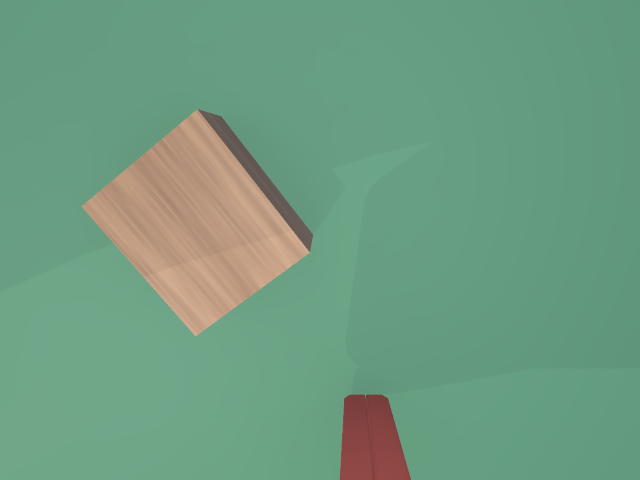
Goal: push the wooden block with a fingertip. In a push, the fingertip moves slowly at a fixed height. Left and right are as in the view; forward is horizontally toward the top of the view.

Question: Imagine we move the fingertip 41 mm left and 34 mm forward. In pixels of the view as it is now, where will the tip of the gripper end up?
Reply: (212, 282)

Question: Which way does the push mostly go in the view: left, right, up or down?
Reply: left

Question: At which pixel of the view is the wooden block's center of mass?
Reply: (208, 222)

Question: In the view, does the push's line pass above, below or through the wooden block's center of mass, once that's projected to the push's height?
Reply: Below it

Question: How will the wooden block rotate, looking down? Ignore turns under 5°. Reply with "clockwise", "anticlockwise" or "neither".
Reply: clockwise

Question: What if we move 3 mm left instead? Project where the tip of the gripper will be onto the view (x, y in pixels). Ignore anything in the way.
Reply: (355, 400)

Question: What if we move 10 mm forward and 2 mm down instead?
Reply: (365, 365)

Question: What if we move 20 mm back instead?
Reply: (363, 461)
